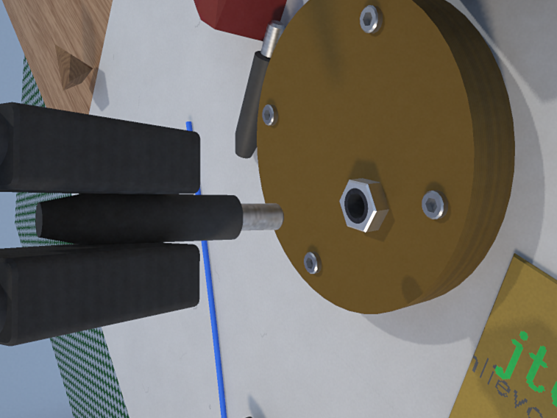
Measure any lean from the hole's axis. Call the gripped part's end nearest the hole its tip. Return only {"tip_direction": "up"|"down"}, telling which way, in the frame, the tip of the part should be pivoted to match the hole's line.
{"tip_direction": "up"}
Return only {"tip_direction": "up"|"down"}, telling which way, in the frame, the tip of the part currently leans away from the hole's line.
{"tip_direction": "down"}
